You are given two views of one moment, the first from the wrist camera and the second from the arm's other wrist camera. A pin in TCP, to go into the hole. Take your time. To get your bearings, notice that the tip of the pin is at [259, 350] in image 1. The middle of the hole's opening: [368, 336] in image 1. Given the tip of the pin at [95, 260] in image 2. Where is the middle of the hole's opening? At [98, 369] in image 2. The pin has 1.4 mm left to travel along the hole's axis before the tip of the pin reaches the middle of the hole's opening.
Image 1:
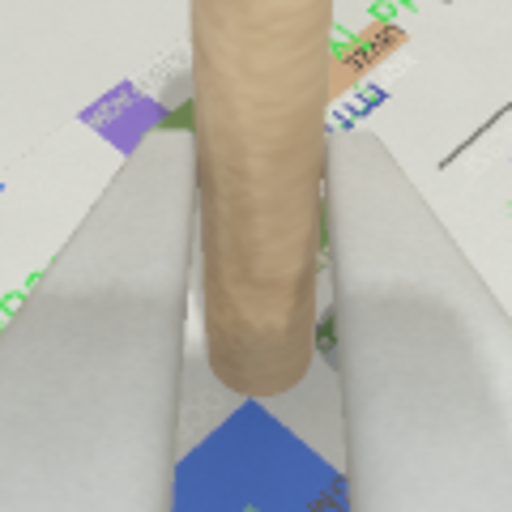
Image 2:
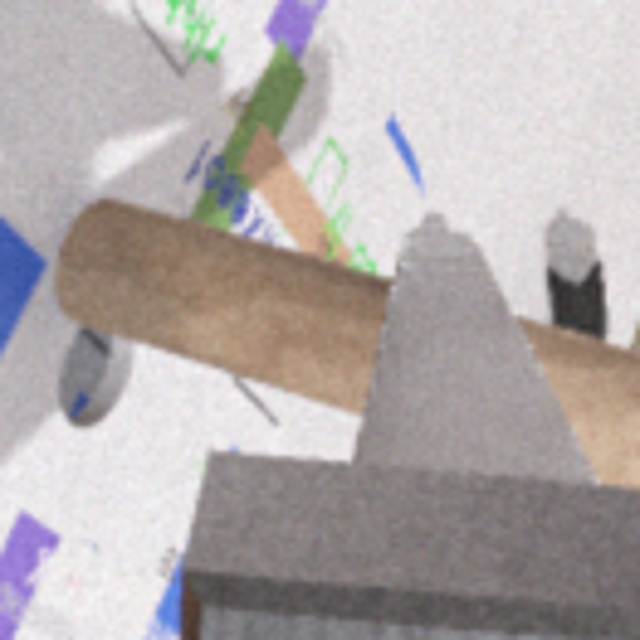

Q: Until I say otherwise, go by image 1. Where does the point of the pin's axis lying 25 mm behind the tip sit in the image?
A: [260, 228]
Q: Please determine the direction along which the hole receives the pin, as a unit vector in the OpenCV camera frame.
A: [0.01, 0.58, 0.81]
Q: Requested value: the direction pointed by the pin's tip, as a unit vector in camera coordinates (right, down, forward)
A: [0.01, 0.58, 0.82]
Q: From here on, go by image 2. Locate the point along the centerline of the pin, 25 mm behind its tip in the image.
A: [320, 330]
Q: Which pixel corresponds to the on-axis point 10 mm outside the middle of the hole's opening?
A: [179, 397]
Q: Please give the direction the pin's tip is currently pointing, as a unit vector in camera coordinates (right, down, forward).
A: [-0.88, -0.29, 0.38]
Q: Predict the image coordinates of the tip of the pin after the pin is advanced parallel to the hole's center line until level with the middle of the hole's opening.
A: [83, 257]
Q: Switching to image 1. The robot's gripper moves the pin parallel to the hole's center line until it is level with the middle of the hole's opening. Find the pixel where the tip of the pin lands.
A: [259, 357]
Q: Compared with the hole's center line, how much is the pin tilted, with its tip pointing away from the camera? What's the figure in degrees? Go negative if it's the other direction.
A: 0.0
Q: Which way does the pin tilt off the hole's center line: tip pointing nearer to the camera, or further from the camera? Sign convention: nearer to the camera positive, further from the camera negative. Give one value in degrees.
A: 0.0
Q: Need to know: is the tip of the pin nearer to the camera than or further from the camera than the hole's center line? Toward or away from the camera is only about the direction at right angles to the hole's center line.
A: Nearer
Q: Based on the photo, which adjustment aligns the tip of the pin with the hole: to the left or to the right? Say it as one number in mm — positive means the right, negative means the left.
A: +13
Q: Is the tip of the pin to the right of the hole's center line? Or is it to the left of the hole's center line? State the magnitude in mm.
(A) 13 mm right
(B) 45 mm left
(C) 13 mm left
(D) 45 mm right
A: C
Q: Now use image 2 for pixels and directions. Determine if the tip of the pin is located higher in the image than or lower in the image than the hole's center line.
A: Higher
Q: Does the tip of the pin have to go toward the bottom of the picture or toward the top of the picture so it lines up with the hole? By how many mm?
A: 10 mm down
